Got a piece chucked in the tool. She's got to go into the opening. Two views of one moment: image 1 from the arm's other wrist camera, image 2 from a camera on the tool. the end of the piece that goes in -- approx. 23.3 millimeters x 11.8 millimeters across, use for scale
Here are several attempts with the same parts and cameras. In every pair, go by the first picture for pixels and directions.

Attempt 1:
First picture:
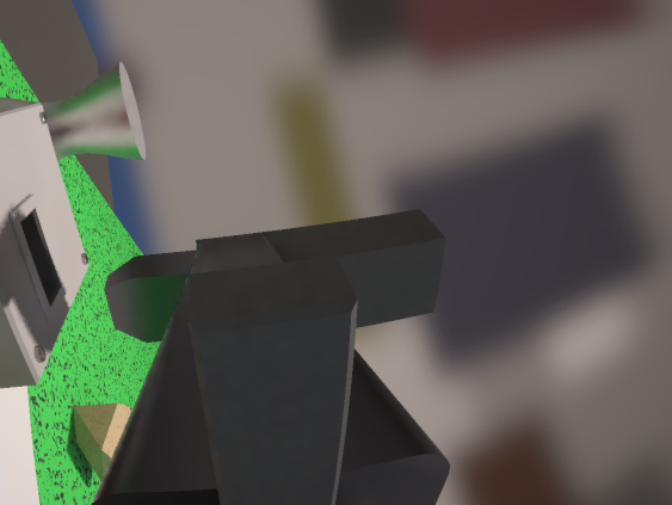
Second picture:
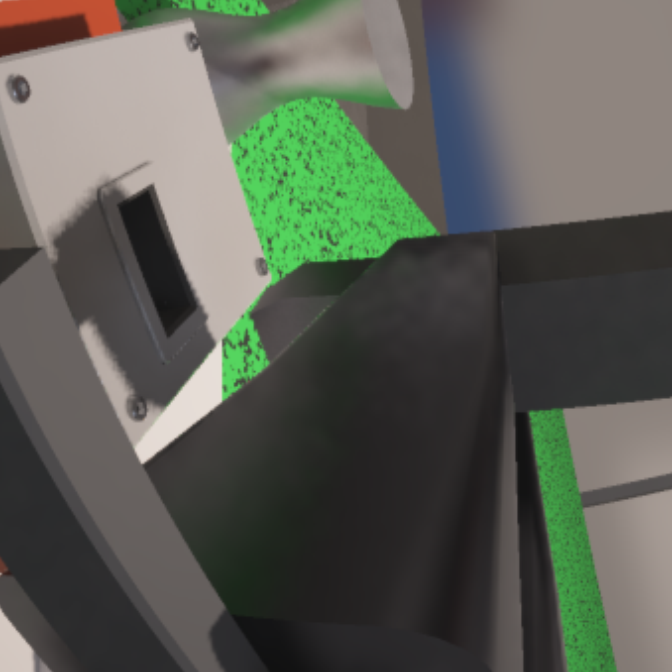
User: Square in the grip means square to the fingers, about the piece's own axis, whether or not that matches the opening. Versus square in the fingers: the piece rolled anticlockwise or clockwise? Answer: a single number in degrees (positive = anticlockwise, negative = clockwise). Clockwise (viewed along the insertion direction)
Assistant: +2
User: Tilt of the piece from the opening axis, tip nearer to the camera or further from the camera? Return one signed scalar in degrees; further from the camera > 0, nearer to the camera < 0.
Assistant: 0
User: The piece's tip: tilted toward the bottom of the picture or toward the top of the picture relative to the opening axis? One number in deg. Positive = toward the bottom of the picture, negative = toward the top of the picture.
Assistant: -7
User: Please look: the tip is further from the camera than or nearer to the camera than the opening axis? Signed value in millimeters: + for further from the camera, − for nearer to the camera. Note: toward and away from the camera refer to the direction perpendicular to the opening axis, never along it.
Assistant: +11
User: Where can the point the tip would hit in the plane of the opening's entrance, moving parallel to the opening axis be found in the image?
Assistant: [66, 310]

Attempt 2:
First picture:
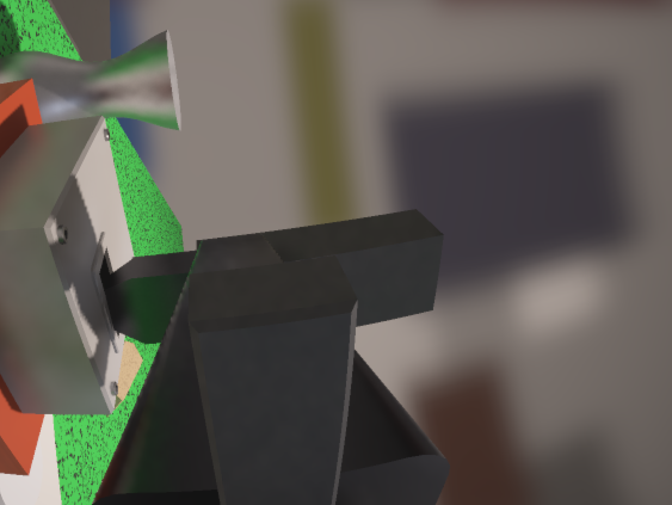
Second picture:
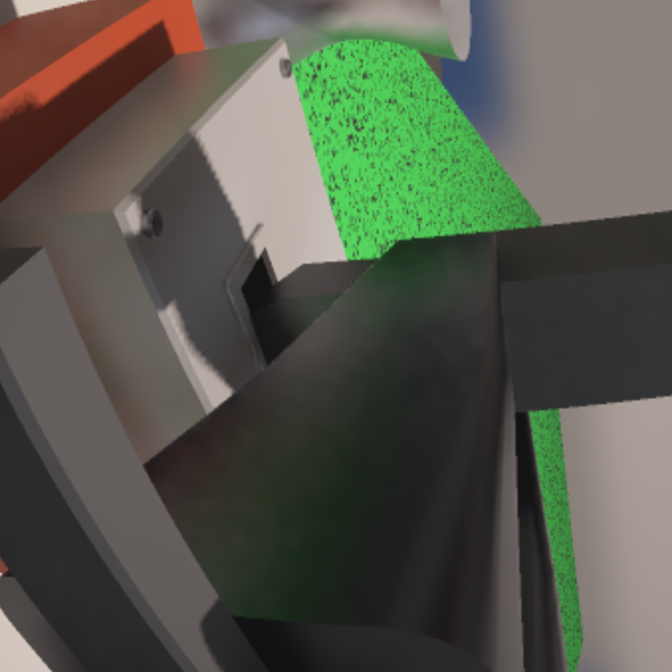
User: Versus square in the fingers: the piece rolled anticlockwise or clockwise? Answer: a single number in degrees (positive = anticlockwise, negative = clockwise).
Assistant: 0
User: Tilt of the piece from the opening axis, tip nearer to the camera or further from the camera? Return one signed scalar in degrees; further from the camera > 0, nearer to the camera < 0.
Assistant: -2
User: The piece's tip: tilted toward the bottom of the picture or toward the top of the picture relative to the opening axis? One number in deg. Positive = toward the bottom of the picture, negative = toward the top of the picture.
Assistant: +1
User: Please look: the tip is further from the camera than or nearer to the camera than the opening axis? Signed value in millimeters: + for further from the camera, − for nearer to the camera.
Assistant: -4
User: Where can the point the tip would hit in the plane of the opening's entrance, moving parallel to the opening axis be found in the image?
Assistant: [109, 303]

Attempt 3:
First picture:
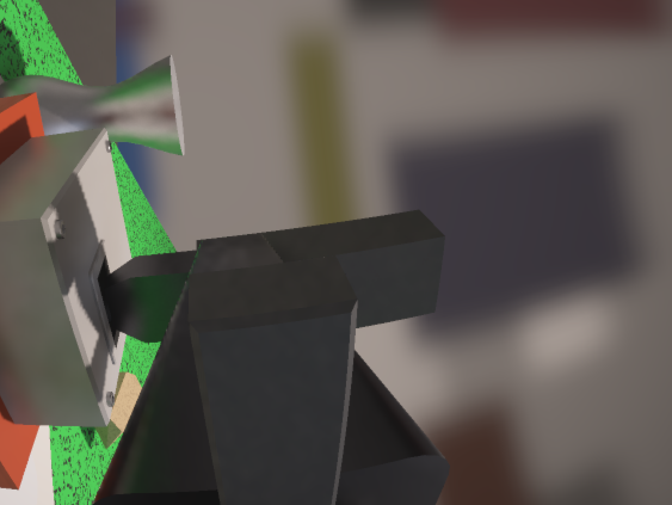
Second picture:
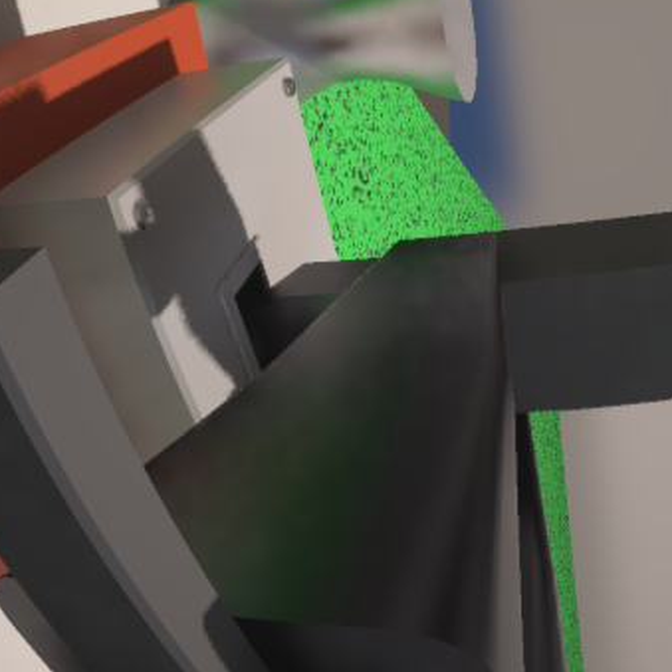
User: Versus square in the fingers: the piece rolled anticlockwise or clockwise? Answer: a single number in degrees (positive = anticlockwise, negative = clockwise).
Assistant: 0
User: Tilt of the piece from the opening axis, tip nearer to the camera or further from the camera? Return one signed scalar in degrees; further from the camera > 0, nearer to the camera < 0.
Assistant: 0
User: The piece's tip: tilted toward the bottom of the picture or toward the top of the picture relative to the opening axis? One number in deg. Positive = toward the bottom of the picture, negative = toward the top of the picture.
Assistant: 0
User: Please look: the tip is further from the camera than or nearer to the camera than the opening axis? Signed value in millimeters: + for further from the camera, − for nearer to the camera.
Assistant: 0
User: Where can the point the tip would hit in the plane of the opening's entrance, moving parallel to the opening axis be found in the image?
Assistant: [110, 302]

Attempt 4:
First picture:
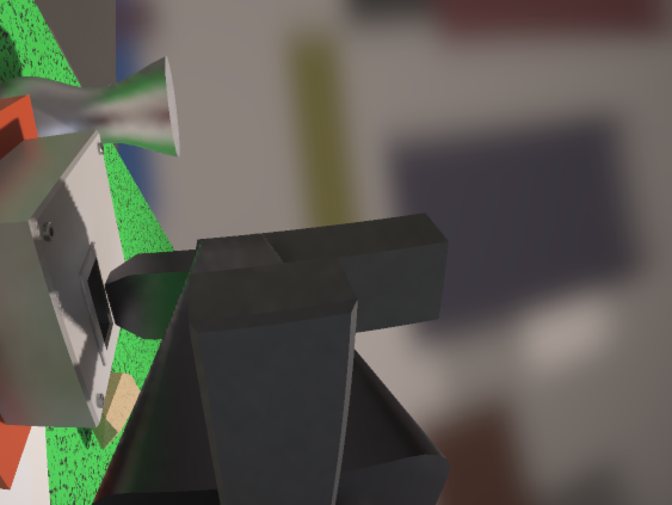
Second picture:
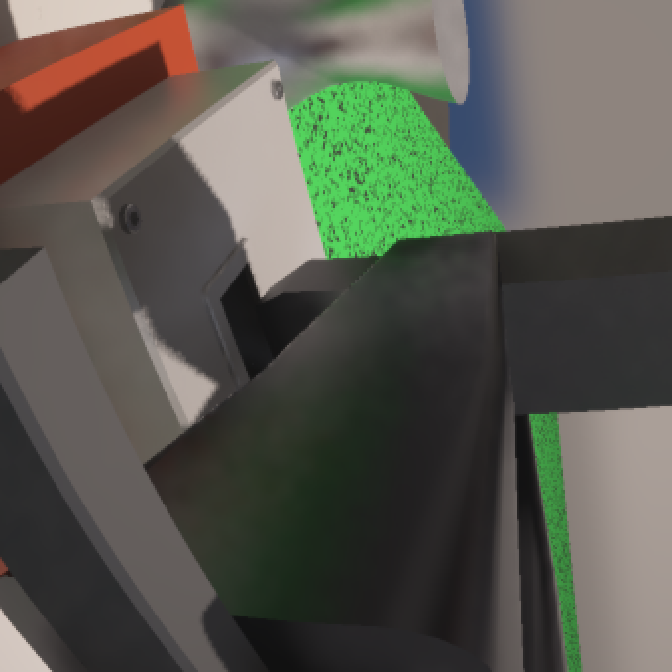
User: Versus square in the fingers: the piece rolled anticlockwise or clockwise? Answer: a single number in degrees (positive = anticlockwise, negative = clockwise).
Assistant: 0
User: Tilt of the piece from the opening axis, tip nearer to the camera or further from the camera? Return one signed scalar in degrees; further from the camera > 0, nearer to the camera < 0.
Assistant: +4
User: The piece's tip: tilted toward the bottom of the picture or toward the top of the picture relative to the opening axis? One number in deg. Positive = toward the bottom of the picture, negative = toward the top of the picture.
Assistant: -2
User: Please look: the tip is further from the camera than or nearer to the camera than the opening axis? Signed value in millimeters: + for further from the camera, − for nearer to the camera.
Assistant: +3
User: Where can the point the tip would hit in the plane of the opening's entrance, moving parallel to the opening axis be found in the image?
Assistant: [103, 299]

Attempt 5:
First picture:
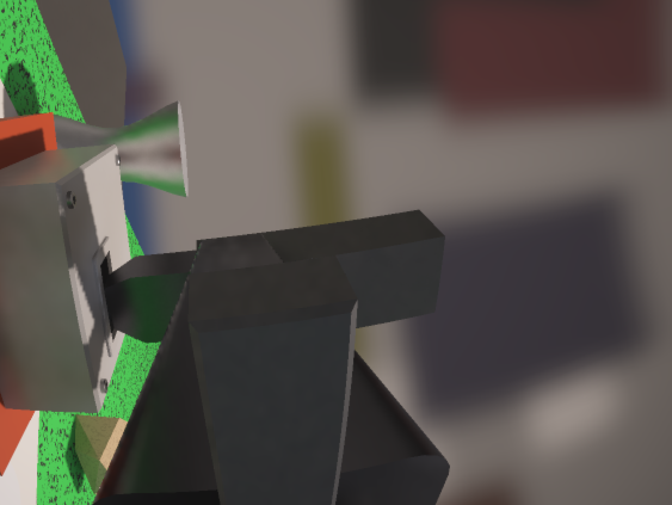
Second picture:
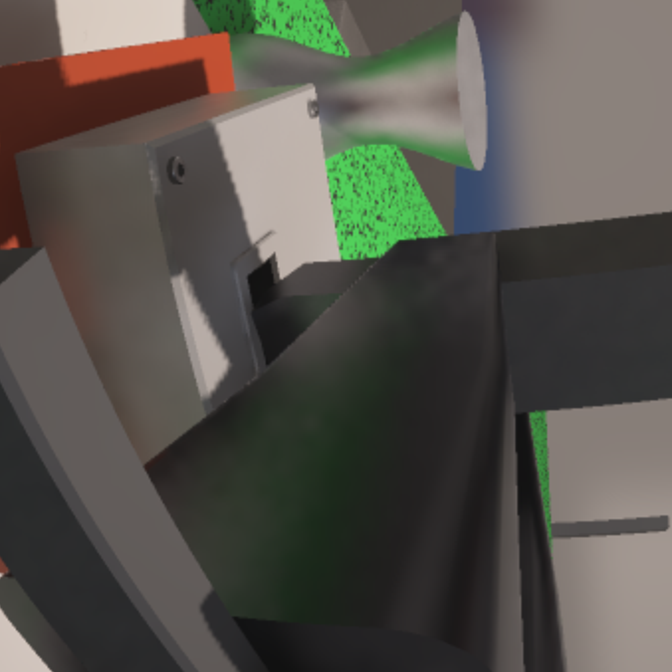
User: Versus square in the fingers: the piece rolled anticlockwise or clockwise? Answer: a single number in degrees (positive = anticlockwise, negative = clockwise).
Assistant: 0
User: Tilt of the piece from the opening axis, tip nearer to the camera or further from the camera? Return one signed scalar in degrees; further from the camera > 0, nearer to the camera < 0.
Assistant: +1
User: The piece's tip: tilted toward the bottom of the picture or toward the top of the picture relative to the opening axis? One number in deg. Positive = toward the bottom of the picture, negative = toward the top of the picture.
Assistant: +2
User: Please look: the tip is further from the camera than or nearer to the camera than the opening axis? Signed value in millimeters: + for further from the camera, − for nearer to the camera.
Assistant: -5
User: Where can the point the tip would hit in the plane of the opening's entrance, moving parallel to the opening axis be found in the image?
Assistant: [107, 302]
